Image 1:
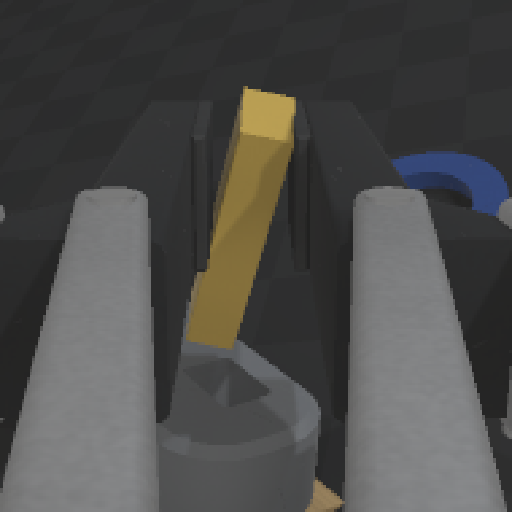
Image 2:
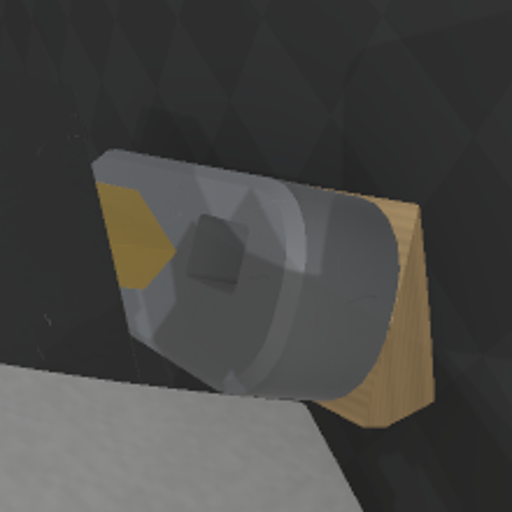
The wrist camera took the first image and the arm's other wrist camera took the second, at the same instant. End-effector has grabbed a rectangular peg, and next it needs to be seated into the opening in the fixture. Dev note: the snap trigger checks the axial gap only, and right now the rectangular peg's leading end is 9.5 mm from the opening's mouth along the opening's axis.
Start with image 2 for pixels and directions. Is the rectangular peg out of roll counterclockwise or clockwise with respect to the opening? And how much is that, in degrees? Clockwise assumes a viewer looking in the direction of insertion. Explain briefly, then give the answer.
Across its tip, its midline runs from (124, 257) to (156, 219)
Matched to the opening, that would run from (133, 266) to (146, 211)
So it's rolled about 34° clockwise
Final answer: Clockwise, 34°
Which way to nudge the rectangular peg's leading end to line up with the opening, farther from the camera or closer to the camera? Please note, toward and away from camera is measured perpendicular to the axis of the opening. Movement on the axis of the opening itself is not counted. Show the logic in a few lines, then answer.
Image 2: tip at (139, 238), opening at (216, 252)
Image 1: tip at (212, 319), opening at (226, 381)
Let g be the gap along the axis, d the offset away from image 2's camera, and s the offset downward in image 2
s ≈ 0.0 mm
In image 2 it looks 10.4 mm out along the axis: 0.86 g + 0.52 d = 10.4
In image 1 it looks -2.7 mm across the axis (right is positive): -0.63 d - 0.78 s = -2.7
Solving: g = 9.5 mm, d = 4.3 mm
Final answer: Closer
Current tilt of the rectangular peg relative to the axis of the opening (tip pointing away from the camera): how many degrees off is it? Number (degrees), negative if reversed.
19
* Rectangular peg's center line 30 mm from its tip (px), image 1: (253, 169)
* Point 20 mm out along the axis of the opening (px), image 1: (231, 269)
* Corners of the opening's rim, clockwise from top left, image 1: (180, 369), (228, 356), (274, 393), (225, 408)
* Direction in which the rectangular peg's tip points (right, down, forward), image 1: [-0.22, 0.84, 0.50]
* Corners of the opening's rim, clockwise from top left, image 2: (199, 212), (250, 226), (233, 296), (184, 275)
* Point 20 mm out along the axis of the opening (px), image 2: (81, 228)
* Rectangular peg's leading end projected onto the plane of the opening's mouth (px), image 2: (199, 249)
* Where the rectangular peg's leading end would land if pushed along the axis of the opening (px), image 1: (210, 370)
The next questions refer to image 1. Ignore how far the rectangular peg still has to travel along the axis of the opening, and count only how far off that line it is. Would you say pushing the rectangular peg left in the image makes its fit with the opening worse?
Yes
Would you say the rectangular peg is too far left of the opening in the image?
Yes
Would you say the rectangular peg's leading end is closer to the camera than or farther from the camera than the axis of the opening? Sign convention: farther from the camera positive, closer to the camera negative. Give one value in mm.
3.5
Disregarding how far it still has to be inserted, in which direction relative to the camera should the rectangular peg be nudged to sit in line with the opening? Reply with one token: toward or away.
toward
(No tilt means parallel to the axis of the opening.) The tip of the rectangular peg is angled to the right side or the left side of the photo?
It is angled to the left side.
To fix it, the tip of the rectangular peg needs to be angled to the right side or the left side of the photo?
It needs to be angled to the right side.
